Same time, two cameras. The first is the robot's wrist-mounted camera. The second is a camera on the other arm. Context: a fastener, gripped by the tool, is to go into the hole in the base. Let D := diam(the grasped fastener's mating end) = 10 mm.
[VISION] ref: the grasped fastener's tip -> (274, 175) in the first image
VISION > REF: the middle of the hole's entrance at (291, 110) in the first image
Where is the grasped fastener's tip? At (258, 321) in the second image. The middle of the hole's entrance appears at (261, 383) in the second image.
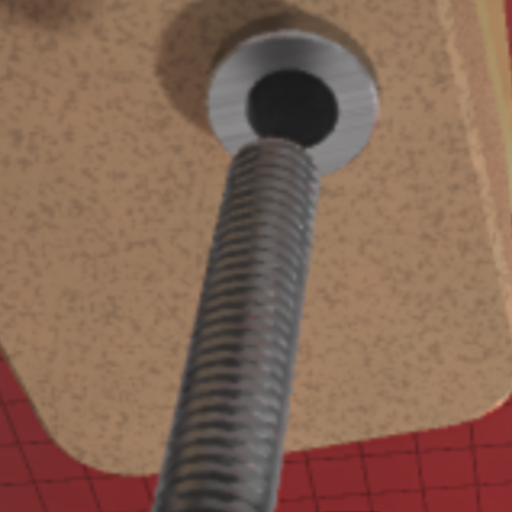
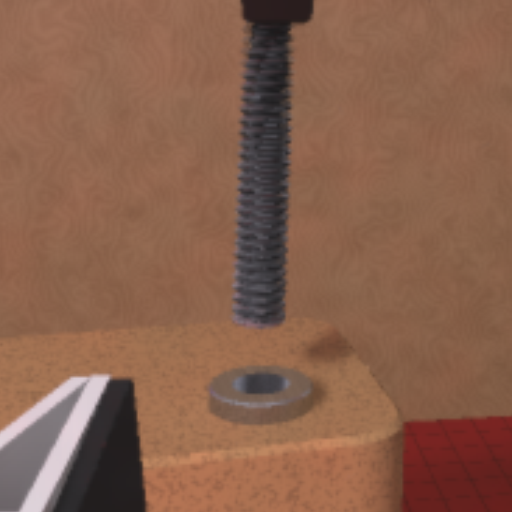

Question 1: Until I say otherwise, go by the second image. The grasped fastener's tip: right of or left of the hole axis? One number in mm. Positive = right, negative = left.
-0.5
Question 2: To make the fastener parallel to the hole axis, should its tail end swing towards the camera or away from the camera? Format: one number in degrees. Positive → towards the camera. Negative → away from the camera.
3
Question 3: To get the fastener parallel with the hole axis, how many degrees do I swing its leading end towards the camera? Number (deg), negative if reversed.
-3
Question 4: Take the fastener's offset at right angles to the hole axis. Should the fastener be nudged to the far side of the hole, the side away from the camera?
No
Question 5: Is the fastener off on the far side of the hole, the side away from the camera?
Yes
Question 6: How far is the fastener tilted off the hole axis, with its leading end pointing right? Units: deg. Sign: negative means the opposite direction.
-2
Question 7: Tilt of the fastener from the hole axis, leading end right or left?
Left
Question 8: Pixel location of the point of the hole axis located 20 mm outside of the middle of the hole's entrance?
(261, 277)
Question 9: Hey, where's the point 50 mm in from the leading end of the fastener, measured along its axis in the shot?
(268, 43)
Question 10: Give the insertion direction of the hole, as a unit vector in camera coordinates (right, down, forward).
[-0.03, 0.98, 0.18]
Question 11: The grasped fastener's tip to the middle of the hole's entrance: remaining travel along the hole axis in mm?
11.3 mm
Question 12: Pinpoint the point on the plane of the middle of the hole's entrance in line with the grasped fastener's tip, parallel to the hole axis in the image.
(258, 380)
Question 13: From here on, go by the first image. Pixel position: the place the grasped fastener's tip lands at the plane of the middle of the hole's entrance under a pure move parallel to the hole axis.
(279, 115)
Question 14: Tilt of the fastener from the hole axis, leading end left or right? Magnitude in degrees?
Right, 3 degrees
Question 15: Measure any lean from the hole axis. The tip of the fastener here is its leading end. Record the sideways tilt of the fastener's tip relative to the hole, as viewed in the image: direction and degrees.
Right, 3°
